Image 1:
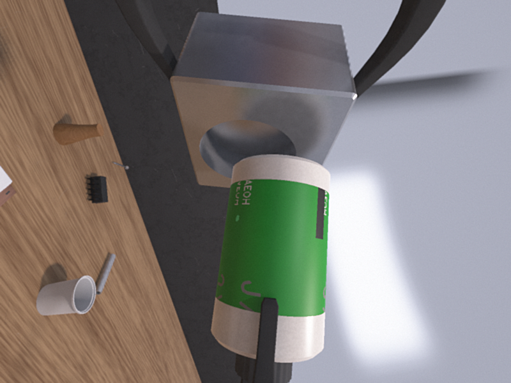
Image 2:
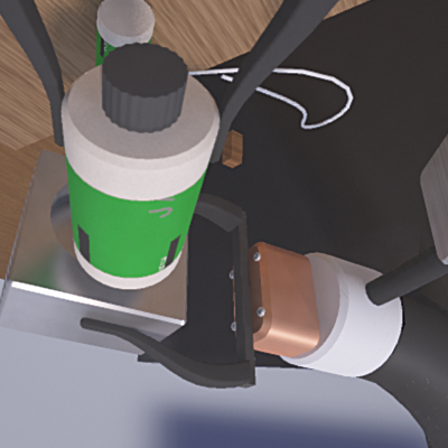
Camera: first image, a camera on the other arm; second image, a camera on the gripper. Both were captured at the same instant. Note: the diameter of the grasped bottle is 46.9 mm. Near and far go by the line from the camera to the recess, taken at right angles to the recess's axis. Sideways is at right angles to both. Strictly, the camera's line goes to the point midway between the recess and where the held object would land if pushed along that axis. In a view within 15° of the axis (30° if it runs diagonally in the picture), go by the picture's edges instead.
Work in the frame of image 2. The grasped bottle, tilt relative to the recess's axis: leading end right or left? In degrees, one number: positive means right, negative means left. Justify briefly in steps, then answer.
Leading end at (127, 243)
50 mm back along its center line: (135, 164)
If it were straight, that would be at (178, 175)
The difference has a component of 41.5 px left
At about 2.92 px/mm, that's 41.5 / 2.92 = 14.2 mm
Its rear end leans asin(14.2 / 50) = 16° that way, so its leading end points right
Answer: 16

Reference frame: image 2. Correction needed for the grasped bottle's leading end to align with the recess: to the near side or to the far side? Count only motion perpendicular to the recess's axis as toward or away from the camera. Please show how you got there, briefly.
Image 2: leading end at (127, 243), recess at (105, 221)
Image 1: leading end at (280, 170), recess at (247, 156)
Let g be the gap along the axis, d the offset away from image 2's camera, and s the offset to the right in image 2
s ≈ 14.0 mm
In image 2 it looks -3.0 mm out along the axis: 0.6 g + 0.8 d - 0.04 s = -3.0
In image 1 it looks 5.2 mm out along the axis: 0.79 g - 0.2 d - 0.58 s = 5.2
Solving: g = 13.5 mm, d = -13.2 mm
Answer: Far side
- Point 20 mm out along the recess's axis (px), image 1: (243, 187)
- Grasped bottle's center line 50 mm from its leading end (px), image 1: (271, 277)
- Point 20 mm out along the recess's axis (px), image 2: (119, 198)
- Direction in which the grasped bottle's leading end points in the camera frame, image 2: [-0.07, 0.51, 0.86]
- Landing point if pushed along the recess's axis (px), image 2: (117, 257)
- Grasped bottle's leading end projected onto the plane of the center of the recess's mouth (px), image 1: (281, 149)
